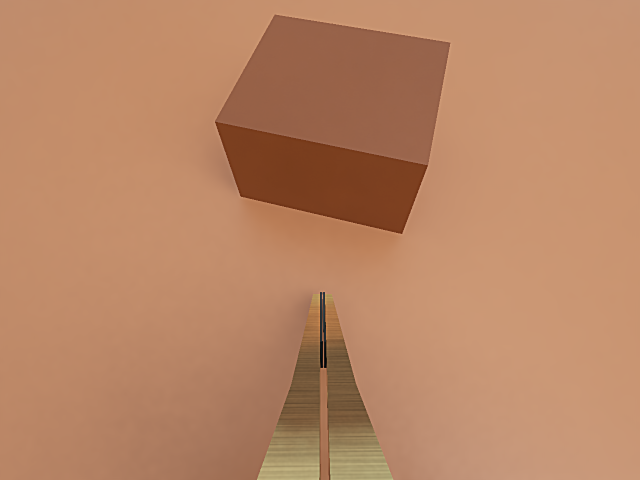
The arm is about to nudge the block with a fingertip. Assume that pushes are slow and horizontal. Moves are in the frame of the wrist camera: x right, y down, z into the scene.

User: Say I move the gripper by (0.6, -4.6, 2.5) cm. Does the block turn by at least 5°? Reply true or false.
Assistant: false

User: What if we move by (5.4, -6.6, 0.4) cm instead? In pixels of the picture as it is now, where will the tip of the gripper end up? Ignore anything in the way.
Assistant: (466, 124)

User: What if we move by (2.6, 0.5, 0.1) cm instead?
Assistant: (394, 315)
